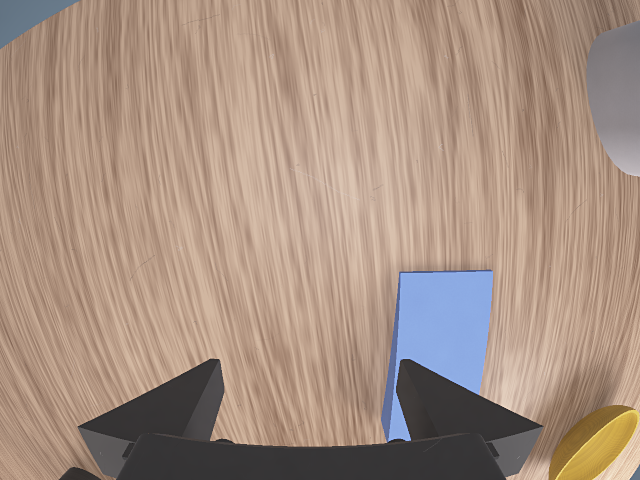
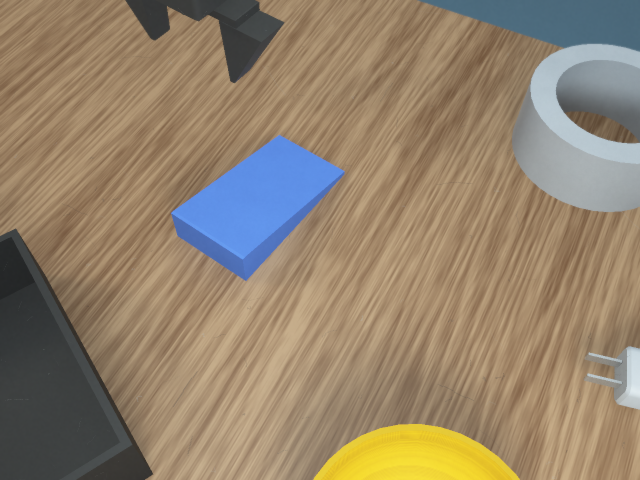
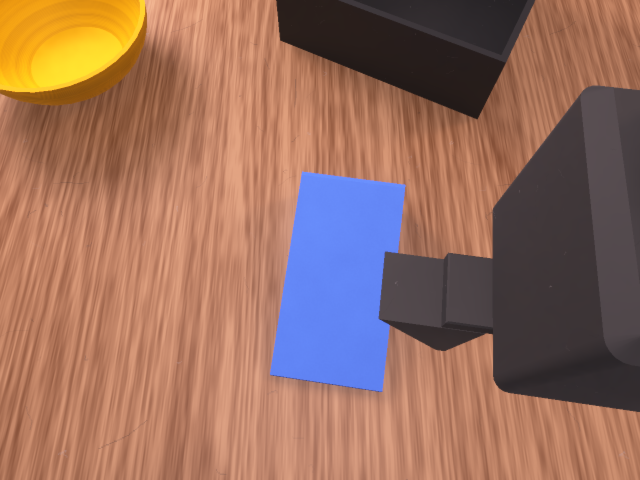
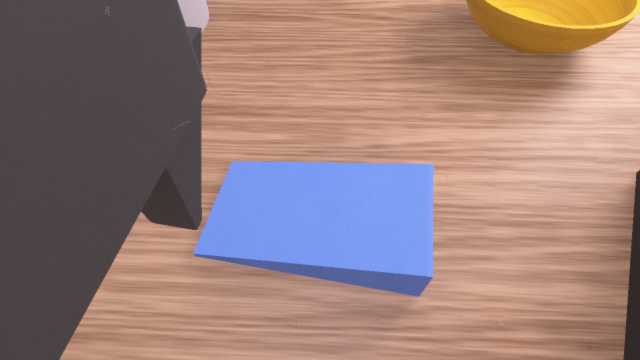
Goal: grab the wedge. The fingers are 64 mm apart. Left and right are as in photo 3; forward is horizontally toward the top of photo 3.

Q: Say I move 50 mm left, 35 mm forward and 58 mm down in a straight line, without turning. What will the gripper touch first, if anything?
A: The wedge
